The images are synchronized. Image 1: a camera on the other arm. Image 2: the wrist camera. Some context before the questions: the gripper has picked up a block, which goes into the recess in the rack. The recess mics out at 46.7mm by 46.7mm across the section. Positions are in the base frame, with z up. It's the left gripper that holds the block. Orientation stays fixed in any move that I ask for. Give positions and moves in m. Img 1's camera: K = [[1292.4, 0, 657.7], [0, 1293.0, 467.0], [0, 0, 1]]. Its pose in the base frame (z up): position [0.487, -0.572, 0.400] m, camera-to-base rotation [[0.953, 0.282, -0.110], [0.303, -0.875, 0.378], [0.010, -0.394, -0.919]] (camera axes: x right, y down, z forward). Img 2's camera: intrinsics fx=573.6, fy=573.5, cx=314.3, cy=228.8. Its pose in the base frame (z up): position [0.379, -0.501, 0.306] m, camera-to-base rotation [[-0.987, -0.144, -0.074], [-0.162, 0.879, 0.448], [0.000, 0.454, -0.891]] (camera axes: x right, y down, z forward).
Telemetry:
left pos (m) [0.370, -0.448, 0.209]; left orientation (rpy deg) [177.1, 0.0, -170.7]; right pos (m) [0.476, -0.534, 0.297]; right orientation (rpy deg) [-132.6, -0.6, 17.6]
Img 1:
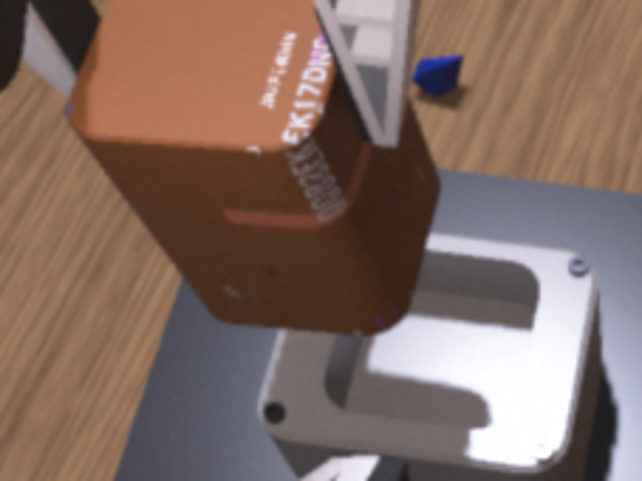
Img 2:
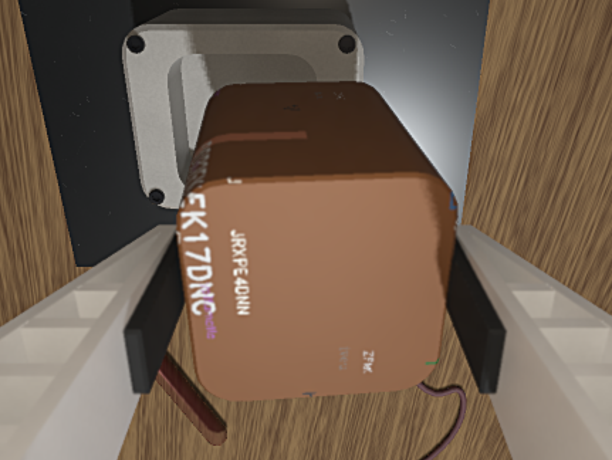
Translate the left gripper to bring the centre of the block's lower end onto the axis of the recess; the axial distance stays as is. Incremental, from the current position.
[0.017, 0.004, 0.000]
